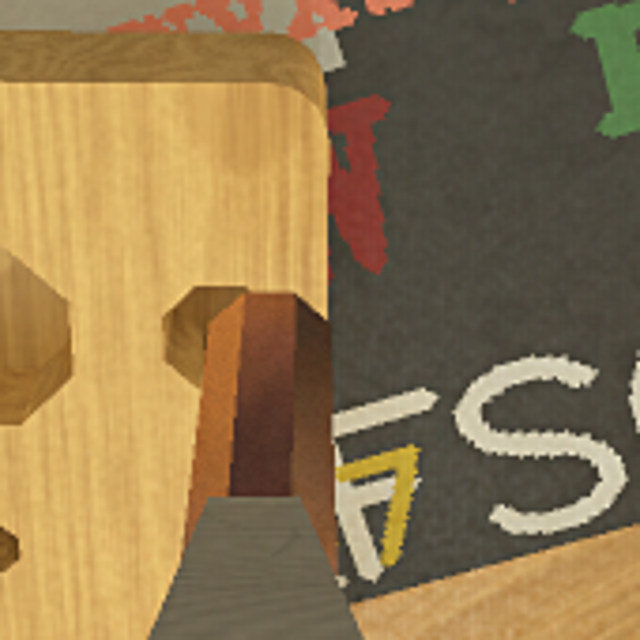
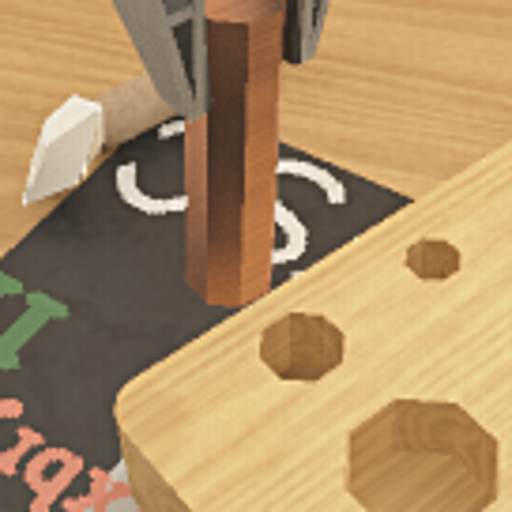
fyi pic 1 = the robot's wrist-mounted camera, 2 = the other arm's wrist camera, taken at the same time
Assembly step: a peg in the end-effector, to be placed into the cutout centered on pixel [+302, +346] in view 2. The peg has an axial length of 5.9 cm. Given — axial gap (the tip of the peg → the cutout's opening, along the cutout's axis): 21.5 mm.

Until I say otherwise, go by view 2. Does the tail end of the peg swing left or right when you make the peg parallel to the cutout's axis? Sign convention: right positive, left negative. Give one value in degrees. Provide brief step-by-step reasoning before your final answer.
Leading end at (229, 275)
50 mm back along its center line: (234, 42)
If it were straight, that would be at (210, 51)
The difference has a component of 24.7 px right
At about 6.91 px/mm, that's 24.7 / 6.91 = 3.6 mm
Its tail end leans asin(3.6 / 50) = 4° that way, so its leading end points left
Answer: -4

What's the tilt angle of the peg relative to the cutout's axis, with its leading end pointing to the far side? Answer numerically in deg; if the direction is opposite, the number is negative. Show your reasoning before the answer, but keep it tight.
If it were straight, the peg would be seen about 41° from end-on
It's seen about 43° from end-on
Its tail end leans 43 - 41 = 2° to the far side, so its leading end points to the near side
Answer: -2
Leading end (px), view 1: (270, 345)
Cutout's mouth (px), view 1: (221, 338)
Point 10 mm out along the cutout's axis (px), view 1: (218, 374)
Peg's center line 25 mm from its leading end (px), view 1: (264, 475)
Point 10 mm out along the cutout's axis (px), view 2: (301, 311)
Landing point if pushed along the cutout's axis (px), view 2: (236, 352)
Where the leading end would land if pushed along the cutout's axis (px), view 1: (272, 269)
